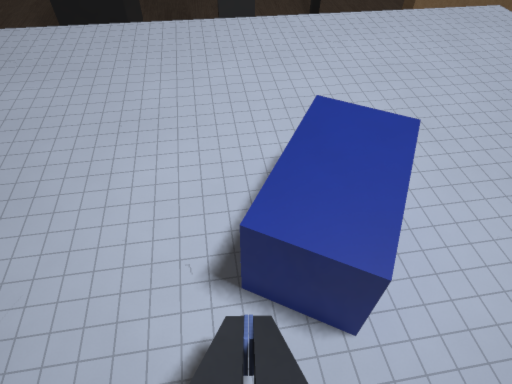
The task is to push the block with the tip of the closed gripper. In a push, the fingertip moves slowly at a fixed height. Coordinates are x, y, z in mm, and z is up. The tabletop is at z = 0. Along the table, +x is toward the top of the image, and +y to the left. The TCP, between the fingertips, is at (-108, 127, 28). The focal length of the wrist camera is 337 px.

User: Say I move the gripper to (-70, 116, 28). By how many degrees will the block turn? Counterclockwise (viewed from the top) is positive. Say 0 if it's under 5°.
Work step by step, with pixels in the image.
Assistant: The push goes from (248, 330) to (274, 243).
In the image, it goes mostly up.
The center of mass is at (334, 201).
The push's line passes left of the center of mass.
Pushing up, left of the center of mass, turns it clockwise.
Answer: -6
